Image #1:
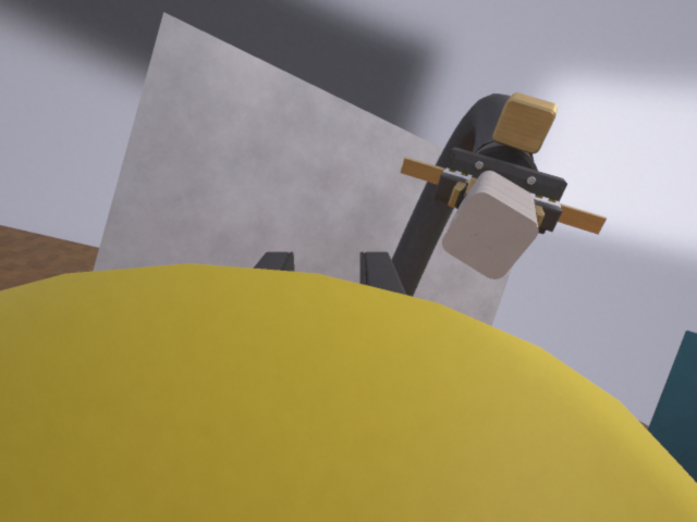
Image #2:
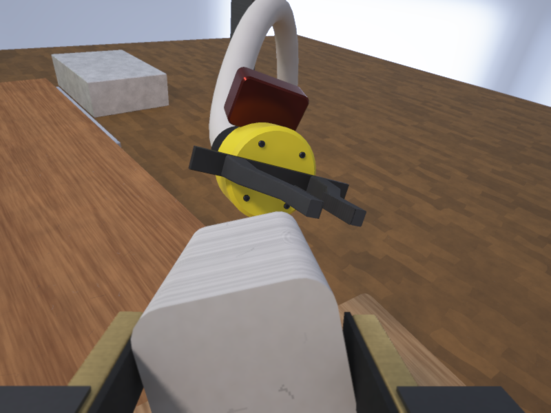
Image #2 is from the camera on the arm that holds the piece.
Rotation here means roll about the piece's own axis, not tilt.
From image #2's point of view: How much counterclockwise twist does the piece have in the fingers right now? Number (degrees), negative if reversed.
14
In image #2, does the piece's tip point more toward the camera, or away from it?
Away
